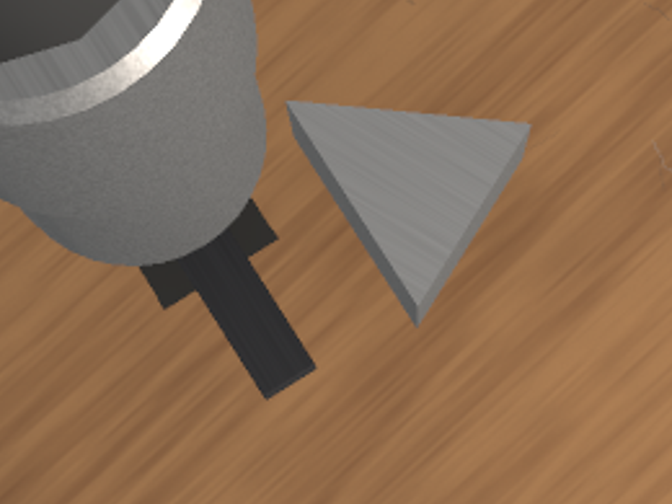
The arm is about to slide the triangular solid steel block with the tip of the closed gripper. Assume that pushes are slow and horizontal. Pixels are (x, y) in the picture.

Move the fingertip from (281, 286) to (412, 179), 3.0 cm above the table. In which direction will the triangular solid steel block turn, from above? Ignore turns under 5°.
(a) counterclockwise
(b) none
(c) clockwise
b
